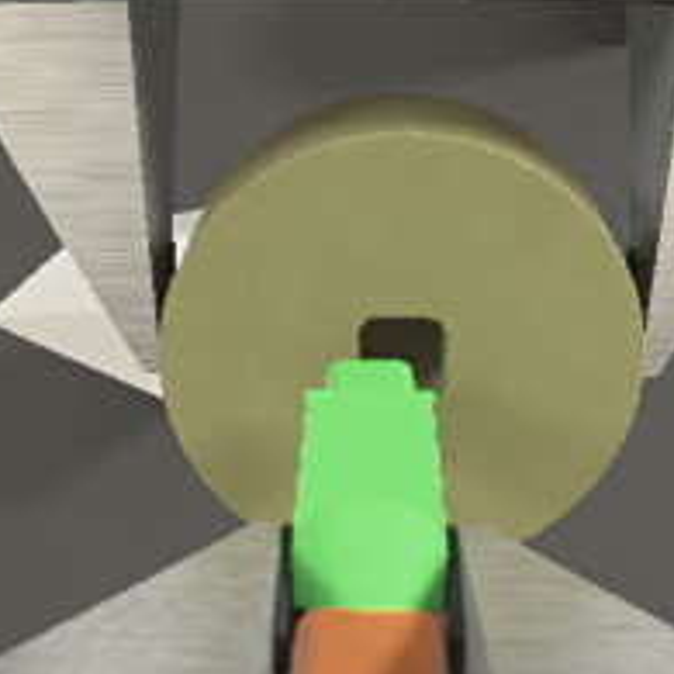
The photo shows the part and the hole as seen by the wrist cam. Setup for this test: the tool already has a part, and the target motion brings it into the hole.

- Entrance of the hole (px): [401, 359]
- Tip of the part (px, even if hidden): [369, 396]
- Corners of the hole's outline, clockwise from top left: [358, 318], [446, 320], [443, 398], [357, 397]
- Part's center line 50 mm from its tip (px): [368, 640]
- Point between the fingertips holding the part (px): [369, 555]
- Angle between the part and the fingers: 0.0 degrees
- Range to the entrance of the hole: 16.1 cm
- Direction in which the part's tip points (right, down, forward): [0.00, -0.34, 0.94]

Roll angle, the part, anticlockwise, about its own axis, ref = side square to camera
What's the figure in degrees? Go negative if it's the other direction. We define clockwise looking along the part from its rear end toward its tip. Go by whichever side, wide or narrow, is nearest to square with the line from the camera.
-0.4

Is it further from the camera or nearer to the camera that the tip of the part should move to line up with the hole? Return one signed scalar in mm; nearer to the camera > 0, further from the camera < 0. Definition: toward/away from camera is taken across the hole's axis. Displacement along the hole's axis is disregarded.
2.9

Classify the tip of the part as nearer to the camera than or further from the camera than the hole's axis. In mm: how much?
Further, 2.9 mm

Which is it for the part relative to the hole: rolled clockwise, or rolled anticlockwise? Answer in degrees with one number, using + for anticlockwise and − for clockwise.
0.0
